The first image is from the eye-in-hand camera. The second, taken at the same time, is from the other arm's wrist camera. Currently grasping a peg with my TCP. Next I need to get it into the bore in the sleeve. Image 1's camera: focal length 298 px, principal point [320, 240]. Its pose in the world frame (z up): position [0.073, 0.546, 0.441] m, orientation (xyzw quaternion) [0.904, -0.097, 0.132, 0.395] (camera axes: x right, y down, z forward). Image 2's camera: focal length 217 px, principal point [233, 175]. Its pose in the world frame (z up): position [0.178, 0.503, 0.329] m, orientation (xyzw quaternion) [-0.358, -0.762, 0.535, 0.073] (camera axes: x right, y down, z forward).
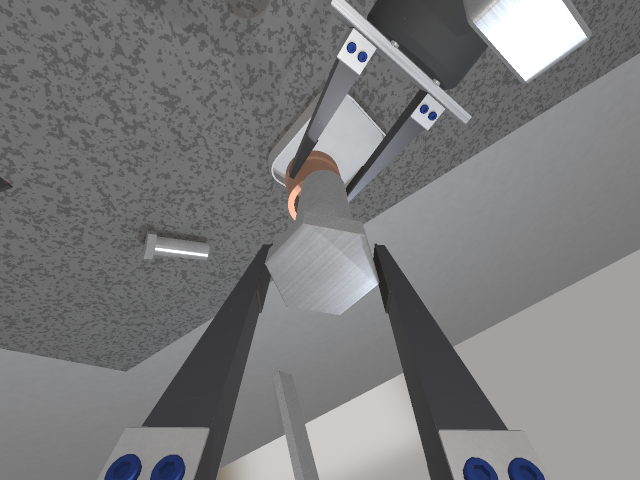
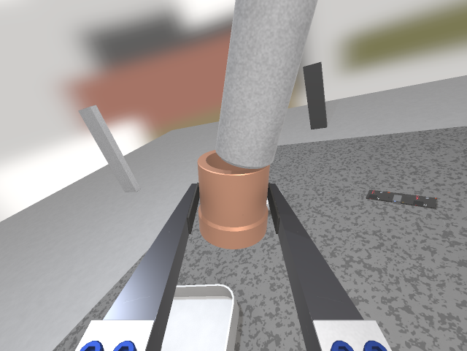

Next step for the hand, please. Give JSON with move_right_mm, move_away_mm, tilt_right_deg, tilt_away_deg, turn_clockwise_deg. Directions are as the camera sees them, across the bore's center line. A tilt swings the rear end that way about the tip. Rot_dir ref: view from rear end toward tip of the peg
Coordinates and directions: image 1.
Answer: {"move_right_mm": -6.2, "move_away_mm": 13.8, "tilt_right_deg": 4, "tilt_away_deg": 8, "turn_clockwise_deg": 0}
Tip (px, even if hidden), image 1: [323, 190]
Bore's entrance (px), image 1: [316, 204]
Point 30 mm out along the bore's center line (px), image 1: [320, 228]
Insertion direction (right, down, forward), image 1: [-0.09, -0.60, 0.79]
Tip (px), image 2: [243, 157]
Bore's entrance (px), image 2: [233, 159]
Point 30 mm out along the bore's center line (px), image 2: [234, 104]
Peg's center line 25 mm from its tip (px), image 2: [254, 106]
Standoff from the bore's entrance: 6.8 mm
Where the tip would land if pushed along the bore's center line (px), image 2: [243, 169]
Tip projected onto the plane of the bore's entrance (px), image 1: [322, 185]
